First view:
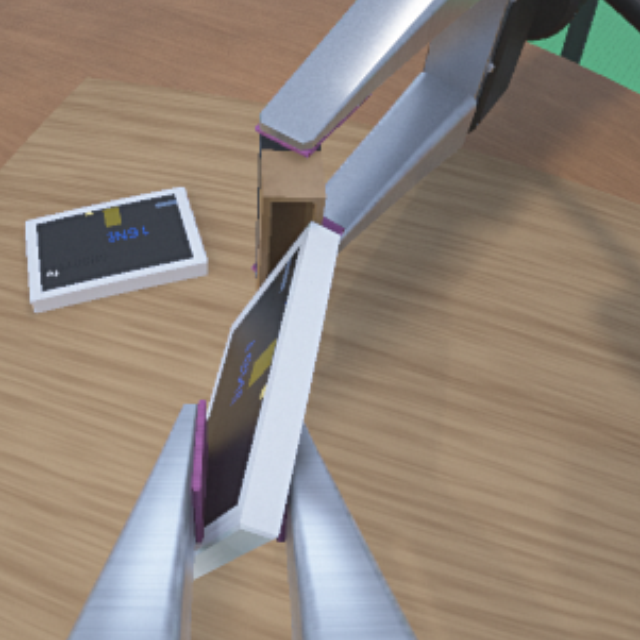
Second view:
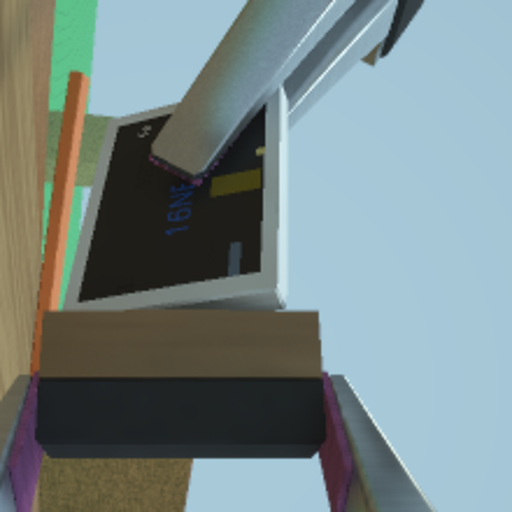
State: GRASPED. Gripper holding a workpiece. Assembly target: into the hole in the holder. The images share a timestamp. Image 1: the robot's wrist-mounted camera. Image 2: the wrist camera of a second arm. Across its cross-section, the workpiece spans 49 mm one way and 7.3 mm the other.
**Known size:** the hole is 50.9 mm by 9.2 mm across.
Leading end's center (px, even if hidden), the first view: [280, 282]
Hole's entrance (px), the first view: [287, 269]
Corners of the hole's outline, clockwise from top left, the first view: [272, 203], [315, 204], [298, 321], [265, 321]
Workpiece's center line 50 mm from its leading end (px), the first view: [235, 463]
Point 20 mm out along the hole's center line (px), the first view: [290, 340]
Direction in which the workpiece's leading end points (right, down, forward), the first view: [0.22, -0.87, 0.44]
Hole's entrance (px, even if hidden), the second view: [180, 323]
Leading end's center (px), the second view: [168, 316]
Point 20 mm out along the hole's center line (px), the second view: [180, 239]
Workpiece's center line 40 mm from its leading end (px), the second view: [185, 186]
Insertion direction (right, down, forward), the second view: [0.00, 0.95, -0.32]
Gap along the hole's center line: 2 mm
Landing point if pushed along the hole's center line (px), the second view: [168, 326]
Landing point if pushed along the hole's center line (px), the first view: [280, 275]

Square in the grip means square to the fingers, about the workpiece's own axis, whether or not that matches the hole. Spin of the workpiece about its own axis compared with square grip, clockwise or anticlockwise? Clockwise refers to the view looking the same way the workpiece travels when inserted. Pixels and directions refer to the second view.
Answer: Clockwise

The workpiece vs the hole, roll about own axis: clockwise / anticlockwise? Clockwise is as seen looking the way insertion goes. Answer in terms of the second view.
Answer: Clockwise

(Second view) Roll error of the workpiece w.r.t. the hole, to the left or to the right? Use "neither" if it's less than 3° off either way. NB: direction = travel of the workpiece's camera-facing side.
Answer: Left

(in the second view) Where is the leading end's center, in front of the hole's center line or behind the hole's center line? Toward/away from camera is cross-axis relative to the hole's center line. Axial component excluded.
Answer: Behind

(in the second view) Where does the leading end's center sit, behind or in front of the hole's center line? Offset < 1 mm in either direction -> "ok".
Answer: Behind

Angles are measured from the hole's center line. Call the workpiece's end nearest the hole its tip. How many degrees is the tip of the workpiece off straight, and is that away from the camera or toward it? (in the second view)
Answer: 13.2°, toward the camera

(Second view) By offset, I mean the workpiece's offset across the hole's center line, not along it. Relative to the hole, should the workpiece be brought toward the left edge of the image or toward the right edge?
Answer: It should be brought toward the right edge.

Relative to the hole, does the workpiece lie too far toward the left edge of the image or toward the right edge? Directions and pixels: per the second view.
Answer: It lies too far toward the left edge.

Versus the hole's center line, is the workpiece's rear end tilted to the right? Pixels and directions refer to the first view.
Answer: No

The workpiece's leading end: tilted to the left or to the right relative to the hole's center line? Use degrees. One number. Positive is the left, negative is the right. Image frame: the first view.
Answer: -12.7
